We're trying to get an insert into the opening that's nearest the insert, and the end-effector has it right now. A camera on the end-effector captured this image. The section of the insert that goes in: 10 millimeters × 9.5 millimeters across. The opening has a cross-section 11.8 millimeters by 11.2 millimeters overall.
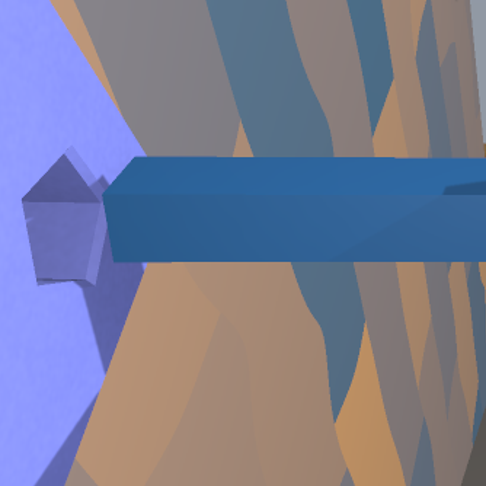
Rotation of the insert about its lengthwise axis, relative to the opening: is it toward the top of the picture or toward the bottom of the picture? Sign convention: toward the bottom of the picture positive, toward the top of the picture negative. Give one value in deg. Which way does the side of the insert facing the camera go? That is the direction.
-1

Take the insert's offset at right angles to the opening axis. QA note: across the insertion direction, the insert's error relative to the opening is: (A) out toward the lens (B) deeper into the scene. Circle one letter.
B

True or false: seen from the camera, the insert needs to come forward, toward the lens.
True

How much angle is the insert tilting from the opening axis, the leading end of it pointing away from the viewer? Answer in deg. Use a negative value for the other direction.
+2

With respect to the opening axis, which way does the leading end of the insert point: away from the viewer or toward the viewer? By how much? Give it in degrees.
Away, 2°
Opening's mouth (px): (70, 224)
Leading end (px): (133, 214)
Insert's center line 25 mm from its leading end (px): (412, 214)

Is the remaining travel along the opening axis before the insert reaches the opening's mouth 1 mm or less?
No
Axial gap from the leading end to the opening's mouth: 3 mm
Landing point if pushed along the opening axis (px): (95, 213)
